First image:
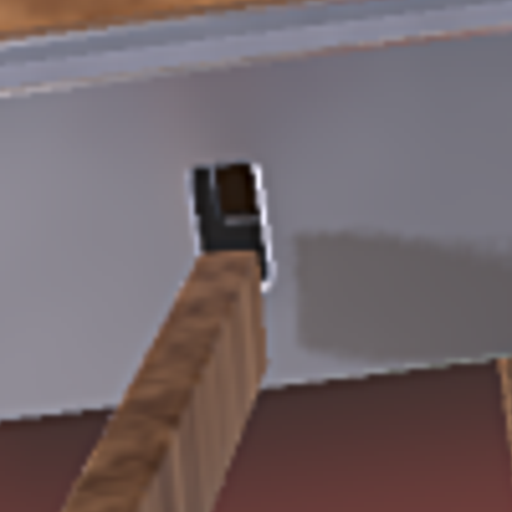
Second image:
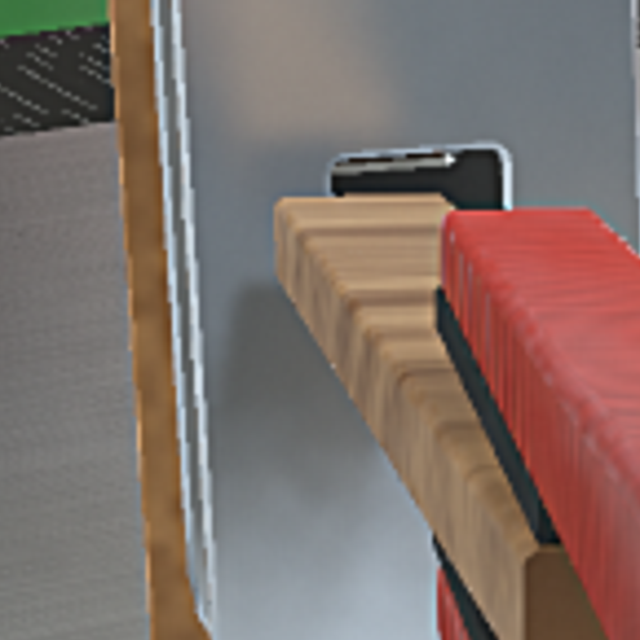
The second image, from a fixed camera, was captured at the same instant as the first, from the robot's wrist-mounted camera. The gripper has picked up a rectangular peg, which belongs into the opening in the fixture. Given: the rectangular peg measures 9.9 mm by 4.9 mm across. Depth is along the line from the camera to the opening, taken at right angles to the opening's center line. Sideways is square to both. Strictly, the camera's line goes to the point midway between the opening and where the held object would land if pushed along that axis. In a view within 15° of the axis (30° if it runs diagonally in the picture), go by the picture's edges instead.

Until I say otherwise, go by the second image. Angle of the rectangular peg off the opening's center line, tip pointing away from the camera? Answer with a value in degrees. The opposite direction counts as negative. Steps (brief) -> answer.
Tip at (361, 238)
20 mm back along its center line: (407, 294)
If it were straight, that would be at (409, 332)
The difference has a component of 33.9 px towards the camera
At about 18.38 px/mm, that's 33.9 / 18.38 = 1.8 mm
Its back end leans asin(1.8 / 20) = 5° that way, so its tip points away from the camera
Answer: 5

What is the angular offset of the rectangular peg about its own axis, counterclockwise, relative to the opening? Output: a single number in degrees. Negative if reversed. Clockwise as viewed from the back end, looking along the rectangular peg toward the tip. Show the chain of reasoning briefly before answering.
Across its tip, its midline runs from (274, 240) to (447, 235)
Matched to the opening, that would run from (274, 244) to (446, 231)
So it's rolled about 3° clockwise
Answer: -3
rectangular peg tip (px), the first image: (232, 312)
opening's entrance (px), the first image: (229, 228)
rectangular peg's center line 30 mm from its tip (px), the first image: (162, 465)
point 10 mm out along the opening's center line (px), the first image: (222, 265)
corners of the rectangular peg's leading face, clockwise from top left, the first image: (196, 253), (258, 250), (268, 371), (207, 374)
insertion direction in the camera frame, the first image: [0.00, -0.13, 0.99]
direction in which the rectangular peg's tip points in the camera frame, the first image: [0.10, -0.14, 0.98]
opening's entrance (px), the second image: (419, 198)
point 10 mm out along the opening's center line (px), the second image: (444, 239)
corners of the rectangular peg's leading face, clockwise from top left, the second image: (274, 197), (446, 193), (447, 277), (275, 282)
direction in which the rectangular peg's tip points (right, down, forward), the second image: [-0.10, -0.09, 0.99]
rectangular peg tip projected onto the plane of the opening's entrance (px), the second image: (344, 205)
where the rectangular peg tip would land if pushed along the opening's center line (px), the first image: (238, 281)
